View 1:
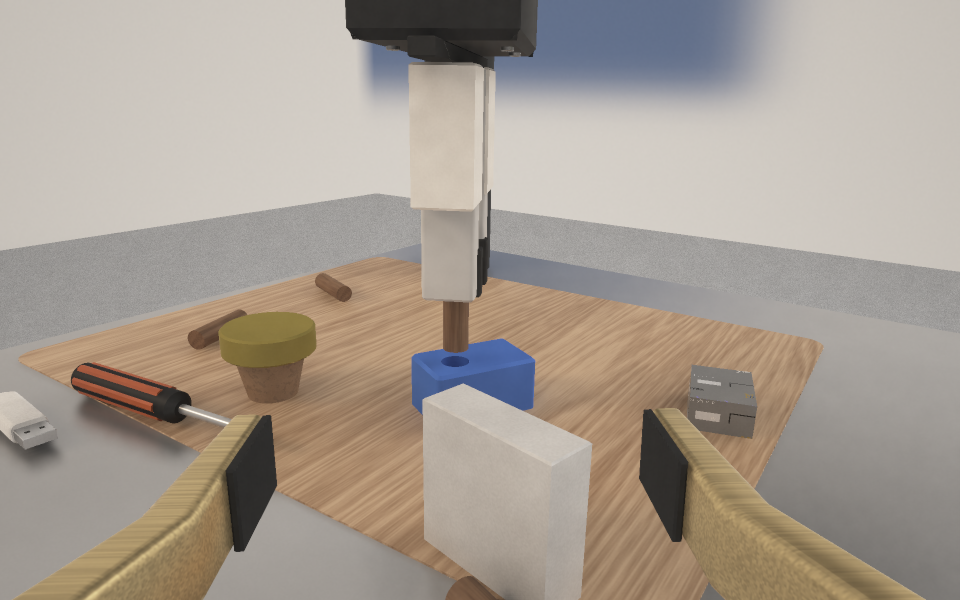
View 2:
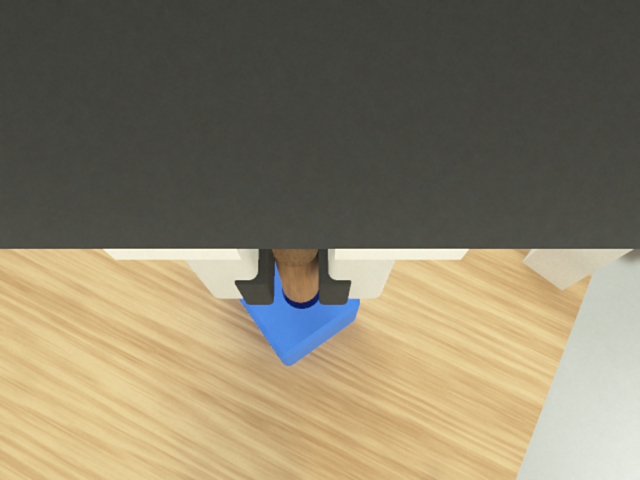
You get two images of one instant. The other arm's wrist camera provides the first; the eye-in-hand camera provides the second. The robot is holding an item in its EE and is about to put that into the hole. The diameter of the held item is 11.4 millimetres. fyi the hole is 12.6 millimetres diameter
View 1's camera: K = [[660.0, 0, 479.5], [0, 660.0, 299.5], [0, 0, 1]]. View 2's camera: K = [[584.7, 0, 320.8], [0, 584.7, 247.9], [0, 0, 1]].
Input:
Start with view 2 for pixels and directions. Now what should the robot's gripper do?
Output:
It's lined up and straight, so guide it straight in.
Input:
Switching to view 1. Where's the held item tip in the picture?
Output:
(455, 348)
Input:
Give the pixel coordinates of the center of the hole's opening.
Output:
(455, 361)
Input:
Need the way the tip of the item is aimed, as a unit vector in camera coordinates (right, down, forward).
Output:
[-0.02, 0.95, 0.30]
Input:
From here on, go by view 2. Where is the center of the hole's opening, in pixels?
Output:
(301, 289)
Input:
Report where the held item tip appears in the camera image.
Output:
(300, 284)
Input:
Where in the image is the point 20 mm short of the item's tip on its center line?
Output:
(298, 266)
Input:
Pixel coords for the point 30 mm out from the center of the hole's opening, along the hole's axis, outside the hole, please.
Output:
(298, 263)
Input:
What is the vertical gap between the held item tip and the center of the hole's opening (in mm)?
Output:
6
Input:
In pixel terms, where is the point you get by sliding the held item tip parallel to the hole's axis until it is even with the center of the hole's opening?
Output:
(301, 288)
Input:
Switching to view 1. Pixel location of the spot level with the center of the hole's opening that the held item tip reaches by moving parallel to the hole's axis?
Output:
(455, 361)
